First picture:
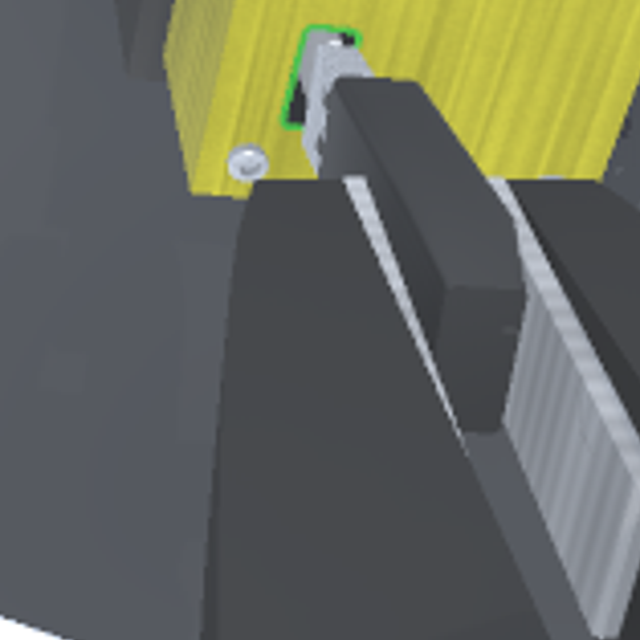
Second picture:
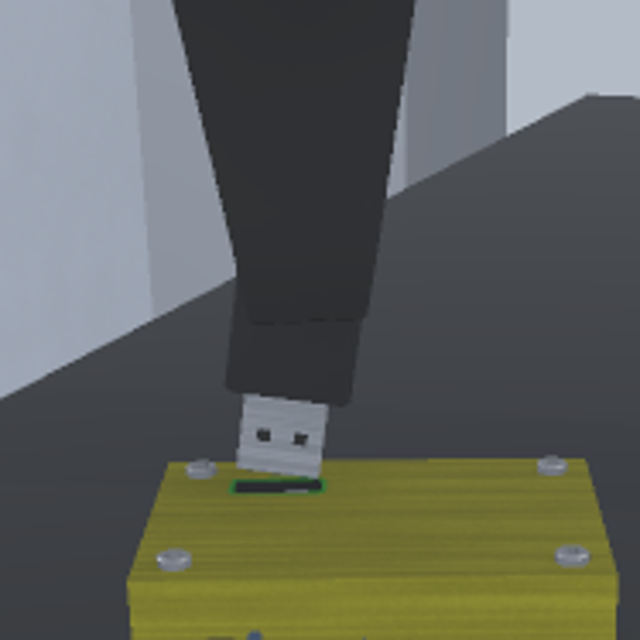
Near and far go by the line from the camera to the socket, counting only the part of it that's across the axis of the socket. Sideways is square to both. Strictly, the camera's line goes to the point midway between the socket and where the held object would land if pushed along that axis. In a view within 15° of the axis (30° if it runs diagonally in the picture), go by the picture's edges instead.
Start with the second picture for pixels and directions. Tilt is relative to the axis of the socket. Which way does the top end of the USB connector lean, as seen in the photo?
Right
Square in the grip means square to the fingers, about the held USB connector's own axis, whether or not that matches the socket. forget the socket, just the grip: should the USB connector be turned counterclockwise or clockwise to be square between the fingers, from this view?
counterclockwise
